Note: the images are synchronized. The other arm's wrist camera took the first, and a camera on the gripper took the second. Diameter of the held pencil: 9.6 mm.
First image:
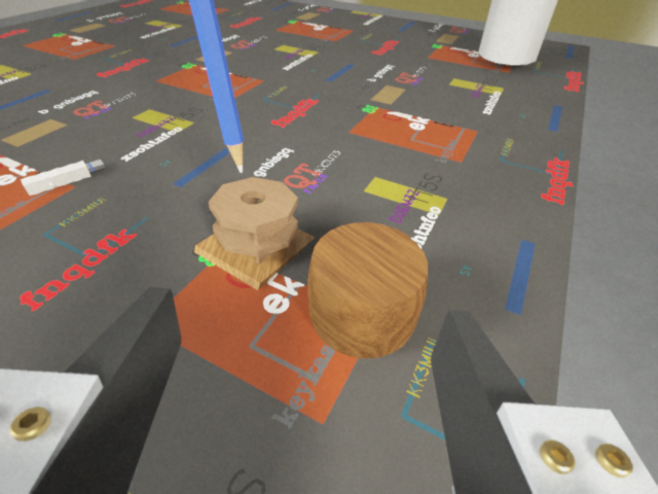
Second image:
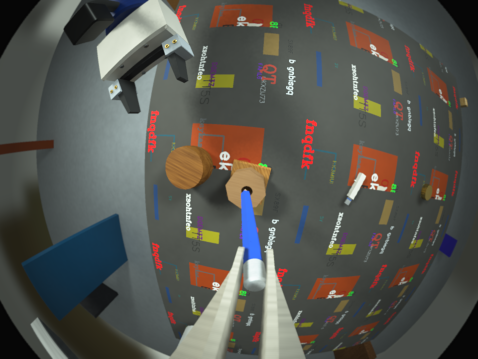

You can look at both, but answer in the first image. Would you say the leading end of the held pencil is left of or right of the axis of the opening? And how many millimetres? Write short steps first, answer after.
Leading end at (241, 172), opening at (253, 197)
Gap along the axis ≈ 21.1 mm
Pushed straight in, it lands at (244, 205)
Its miss has a component of 9.5 px left
Scale that way ≈ 1.78 px/mm
Offset = 9.5 / 1.78 = 5.3 mm
Answer: Left, 5.3 mm

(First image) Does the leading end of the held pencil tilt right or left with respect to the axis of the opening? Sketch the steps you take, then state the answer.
Leading end at (241, 172)
50 mm back along its center line: (217, 70)
If it were straight, that would be at (231, 72)
The difference has a component of 13.9 px left
At about 2.3 px/mm, that's 13.9 / 2.3 = 6.0 mm
Its rear end leans asin(6.0 / 50) = 7° that way, so its leading end points right
Answer: Right

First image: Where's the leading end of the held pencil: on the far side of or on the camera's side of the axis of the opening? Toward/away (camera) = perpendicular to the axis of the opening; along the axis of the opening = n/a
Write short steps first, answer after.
The first image: leading end at (241, 172), opening at (253, 197)
The second image: leading end at (245, 189), opening at (246, 191)
Let g be the gap along the axis, d the offset away from the first image's camera, and s the offset to the right in the first image
s ≈ -5.3 mm
In the first image it looks 13.6 mm out along the axis: 0.84 g + 0.54 d + 0.01 s = 13.6
In the second image it looks -2.3 mm across the axis (right is positive): 0.77 d - 0.64 s = -2.3
Solving: g = 21.0 mm, d = -7.4 mm
Answer: Camera's side

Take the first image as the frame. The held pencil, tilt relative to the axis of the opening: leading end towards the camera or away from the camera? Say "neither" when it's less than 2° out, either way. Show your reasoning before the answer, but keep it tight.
Leading end at (241, 172)
50 mm back along its center line: (217, 70)
If it were straight, that would be at (231, 72)
The difference has a component of 2.7 px away from the camera
At about 0.68 px/mm, that's 2.7 / 0.68 = 4.0 mm
Its rear end leans asin(4.0 / 50) = 5° that way, so its leading end points towards the camera
Answer: Towards
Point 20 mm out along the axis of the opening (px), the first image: (250, 166)
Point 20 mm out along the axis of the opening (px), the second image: (244, 197)
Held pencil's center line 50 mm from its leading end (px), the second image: (247, 208)
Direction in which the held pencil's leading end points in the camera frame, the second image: [0.00, -0.24, 0.97]
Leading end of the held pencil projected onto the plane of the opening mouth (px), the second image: (247, 184)

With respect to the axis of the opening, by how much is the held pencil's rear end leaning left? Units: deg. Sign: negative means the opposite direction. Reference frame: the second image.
-8

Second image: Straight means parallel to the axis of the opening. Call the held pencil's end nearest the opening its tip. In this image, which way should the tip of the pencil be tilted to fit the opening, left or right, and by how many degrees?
Right, 8 degrees
